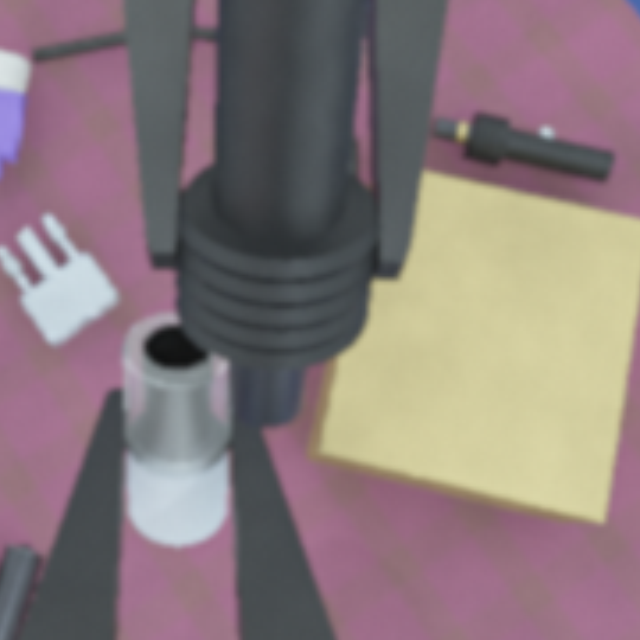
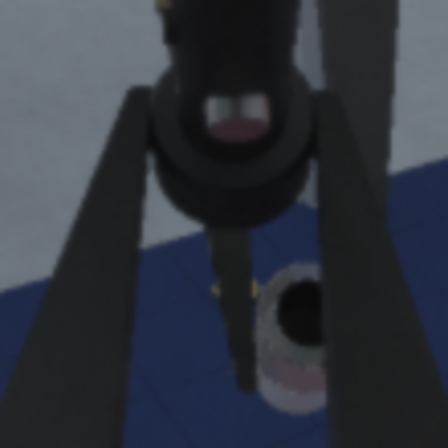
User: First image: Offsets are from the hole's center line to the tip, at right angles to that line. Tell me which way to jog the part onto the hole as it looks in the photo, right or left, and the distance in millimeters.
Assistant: Left, 10.1 millimeters
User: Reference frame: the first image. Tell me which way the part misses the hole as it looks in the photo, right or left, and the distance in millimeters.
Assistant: Right, 10.1 millimeters
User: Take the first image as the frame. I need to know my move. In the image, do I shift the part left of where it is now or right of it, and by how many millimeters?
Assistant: Left of it, 10.1 mm
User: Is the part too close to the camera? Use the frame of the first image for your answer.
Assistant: Yes.
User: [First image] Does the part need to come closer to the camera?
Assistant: No.
